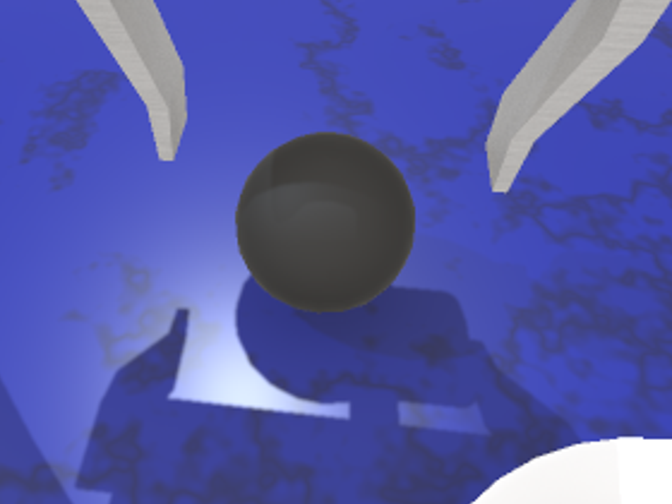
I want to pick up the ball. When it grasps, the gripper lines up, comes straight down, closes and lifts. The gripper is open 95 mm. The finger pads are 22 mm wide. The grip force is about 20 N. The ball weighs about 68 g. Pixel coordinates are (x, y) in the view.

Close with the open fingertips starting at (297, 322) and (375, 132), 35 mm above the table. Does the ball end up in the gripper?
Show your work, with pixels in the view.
Way in: clear.
The fingers overlap it by 25 mm from their tips.
Width at the pads: 58 mm
Once gripped, the pads press on it about 10° from head-on.
Weight: about 68 g
Center of mass: (324, 223), 5 mm horizontally from the middle of where it's gripped
The pads can hold that.
Answer: Yes.
